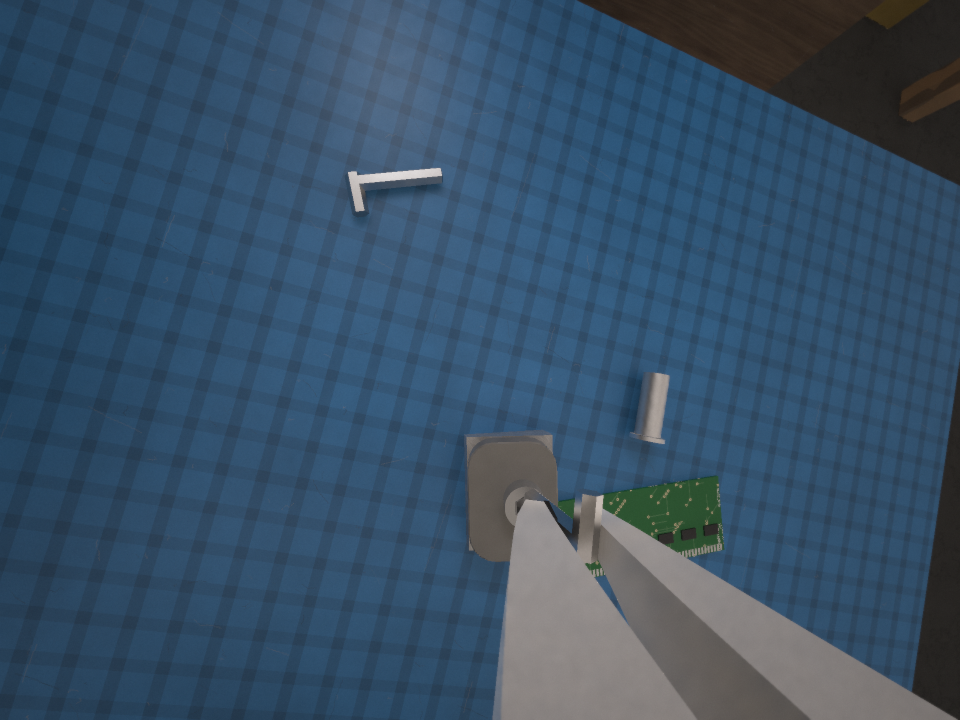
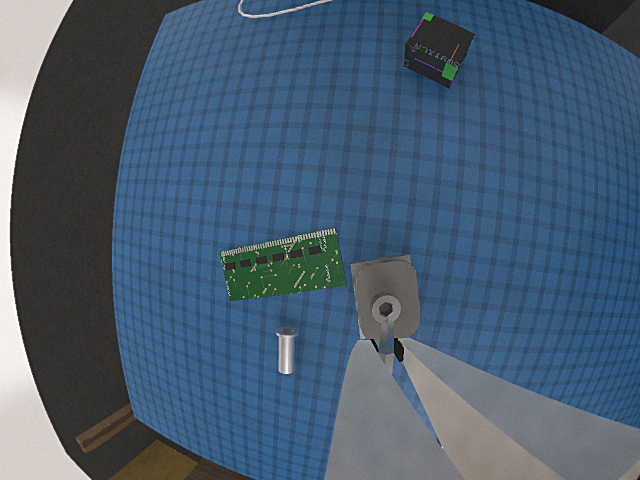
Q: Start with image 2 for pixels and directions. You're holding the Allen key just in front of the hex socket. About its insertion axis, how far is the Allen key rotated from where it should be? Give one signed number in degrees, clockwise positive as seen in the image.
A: +8°
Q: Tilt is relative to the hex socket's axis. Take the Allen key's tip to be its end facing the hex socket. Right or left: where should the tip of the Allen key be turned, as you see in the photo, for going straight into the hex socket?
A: left
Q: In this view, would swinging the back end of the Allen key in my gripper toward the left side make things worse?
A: Yes
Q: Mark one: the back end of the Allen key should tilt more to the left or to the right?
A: right
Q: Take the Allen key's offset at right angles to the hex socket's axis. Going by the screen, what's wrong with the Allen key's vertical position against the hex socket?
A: It's low
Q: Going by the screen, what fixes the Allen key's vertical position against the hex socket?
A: Bring it higher
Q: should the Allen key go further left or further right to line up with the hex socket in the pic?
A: further right
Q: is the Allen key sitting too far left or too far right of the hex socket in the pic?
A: too far left
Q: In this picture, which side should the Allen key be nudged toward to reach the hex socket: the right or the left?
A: It should be nudged toward the right.
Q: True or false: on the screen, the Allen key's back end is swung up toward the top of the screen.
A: False
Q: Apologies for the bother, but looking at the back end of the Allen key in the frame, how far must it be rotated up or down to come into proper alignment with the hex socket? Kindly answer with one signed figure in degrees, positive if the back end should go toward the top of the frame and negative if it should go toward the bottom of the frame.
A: +3°
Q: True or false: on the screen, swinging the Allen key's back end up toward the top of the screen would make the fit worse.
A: False
